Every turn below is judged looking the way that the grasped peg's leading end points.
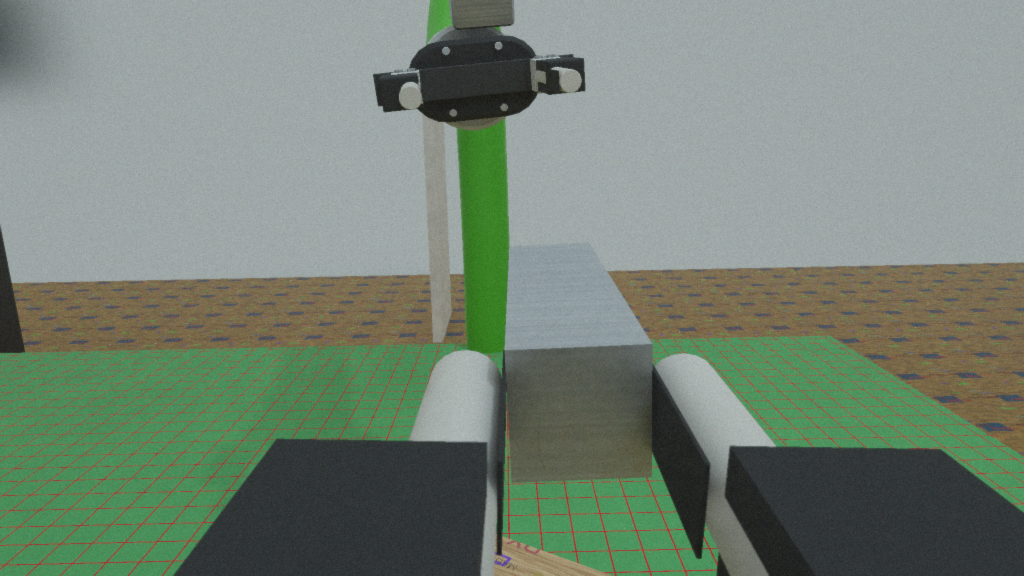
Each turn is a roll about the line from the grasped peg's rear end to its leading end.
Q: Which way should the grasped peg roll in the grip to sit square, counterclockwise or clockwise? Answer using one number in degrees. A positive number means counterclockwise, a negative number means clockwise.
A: -4
